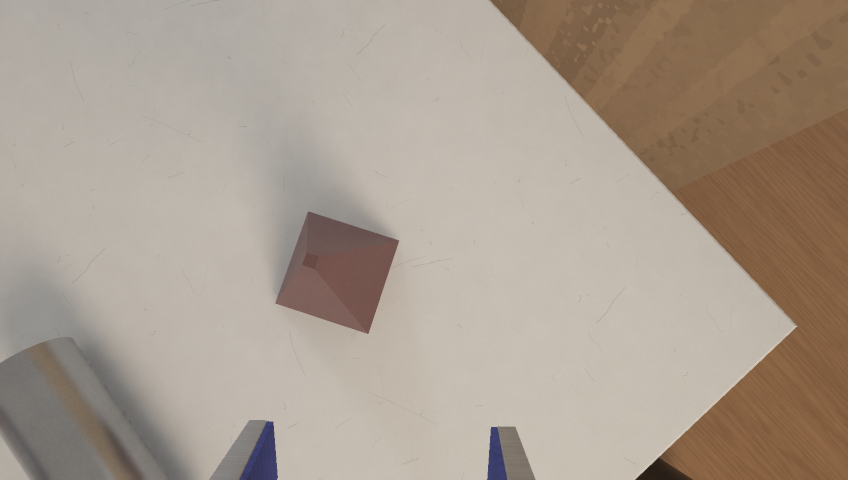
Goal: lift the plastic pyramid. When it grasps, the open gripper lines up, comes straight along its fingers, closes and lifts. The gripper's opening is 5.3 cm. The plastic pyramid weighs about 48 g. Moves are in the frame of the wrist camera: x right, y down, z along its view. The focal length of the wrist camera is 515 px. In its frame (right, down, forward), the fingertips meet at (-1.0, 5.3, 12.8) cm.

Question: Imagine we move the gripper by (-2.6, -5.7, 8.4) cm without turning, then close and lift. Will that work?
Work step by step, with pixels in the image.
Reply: Open fingertips: (270, 227) and (399, 230)
Their height above the table: 4.6 cm
Way in: clear.
The fingers overlap it by 2.0 cm from their tips.
They meet a corner or a slope.
That's too steep for friction to hold.
Answer: No
